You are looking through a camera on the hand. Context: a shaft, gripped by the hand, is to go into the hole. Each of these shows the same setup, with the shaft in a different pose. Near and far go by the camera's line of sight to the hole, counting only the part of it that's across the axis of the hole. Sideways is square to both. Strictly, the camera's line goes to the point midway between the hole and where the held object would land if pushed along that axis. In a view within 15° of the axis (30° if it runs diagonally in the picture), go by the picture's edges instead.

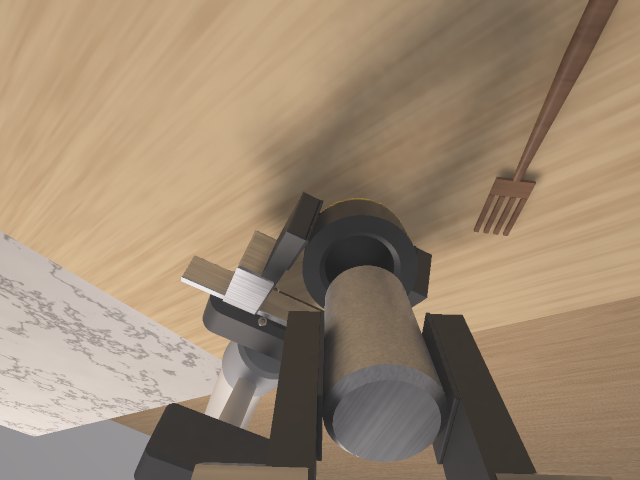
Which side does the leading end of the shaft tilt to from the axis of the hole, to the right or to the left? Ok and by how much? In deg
0°

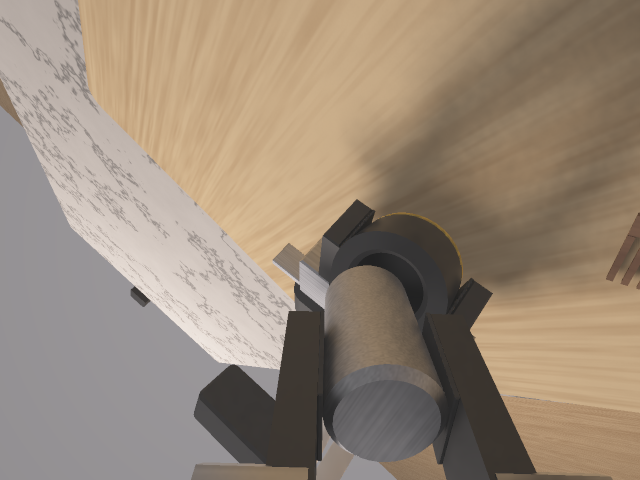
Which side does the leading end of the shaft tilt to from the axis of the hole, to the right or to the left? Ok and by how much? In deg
Left, 24°

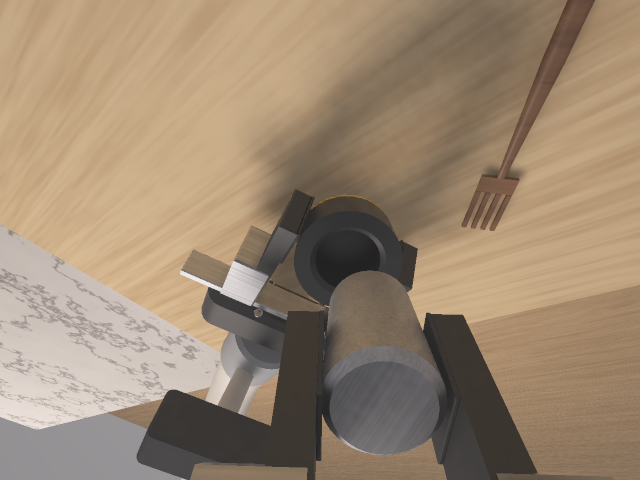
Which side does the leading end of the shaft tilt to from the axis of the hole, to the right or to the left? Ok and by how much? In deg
Right, 1°

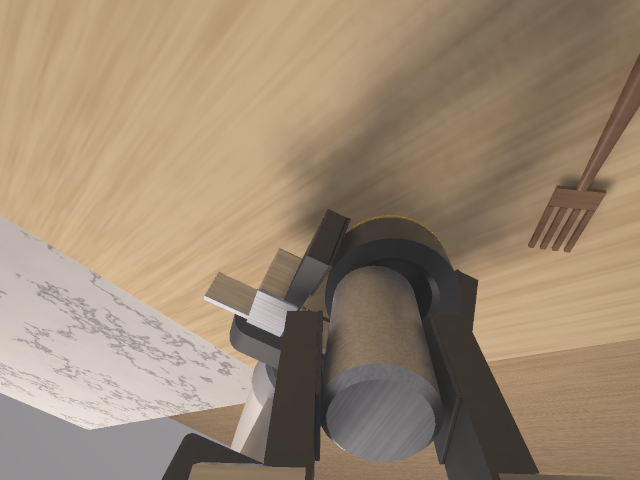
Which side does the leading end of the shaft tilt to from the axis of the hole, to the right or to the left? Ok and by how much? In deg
Left, 1°
